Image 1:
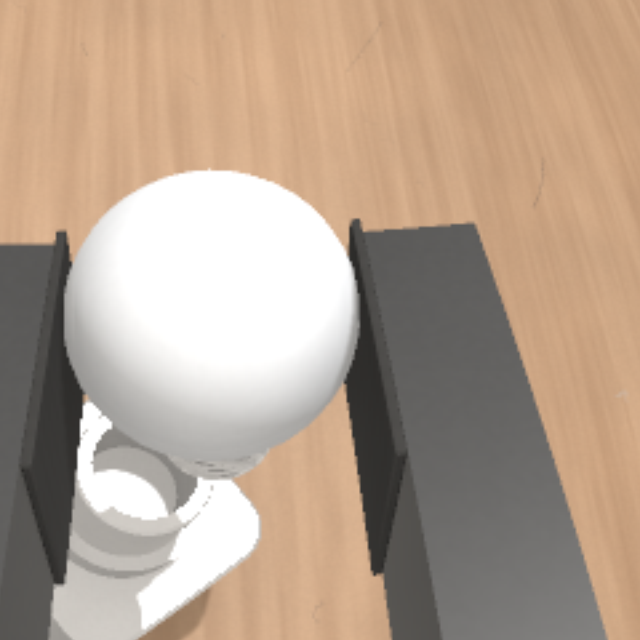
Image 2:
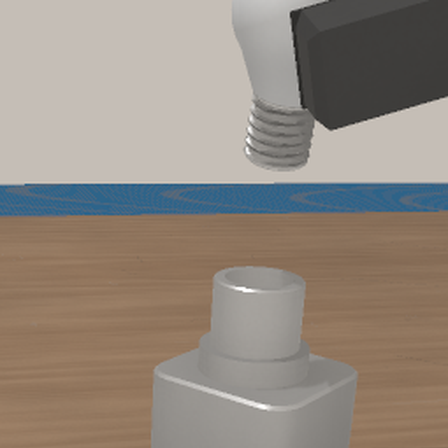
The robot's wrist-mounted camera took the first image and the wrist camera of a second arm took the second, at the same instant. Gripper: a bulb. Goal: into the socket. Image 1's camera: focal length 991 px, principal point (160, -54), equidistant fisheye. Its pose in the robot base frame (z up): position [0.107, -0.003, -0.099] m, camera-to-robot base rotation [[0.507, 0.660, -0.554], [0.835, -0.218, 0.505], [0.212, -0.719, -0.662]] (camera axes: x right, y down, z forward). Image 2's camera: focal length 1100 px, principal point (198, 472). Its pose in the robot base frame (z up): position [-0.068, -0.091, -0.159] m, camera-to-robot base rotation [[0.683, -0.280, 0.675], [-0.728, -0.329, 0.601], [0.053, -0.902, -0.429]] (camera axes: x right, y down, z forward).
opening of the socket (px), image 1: (145, 467)
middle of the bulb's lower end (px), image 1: (217, 428)
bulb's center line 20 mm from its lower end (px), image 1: (212, 347)
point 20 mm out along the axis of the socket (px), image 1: (185, 411)
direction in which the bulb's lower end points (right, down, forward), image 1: [0.06, 0.74, 0.67]
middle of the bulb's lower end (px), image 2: (275, 157)
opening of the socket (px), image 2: (259, 277)
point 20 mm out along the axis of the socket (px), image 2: (268, 168)
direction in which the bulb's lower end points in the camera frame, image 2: [-0.12, 0.75, 0.65]
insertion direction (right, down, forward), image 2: [-0.05, 0.90, 0.43]
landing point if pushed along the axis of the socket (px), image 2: (266, 273)
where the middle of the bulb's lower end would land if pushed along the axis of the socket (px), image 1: (169, 485)
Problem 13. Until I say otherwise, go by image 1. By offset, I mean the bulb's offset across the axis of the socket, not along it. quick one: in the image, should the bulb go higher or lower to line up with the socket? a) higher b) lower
a
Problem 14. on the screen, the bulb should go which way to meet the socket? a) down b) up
b
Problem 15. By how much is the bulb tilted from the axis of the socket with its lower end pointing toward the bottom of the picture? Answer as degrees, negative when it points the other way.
1
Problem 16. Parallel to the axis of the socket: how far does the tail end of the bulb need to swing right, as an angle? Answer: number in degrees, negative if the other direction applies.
16
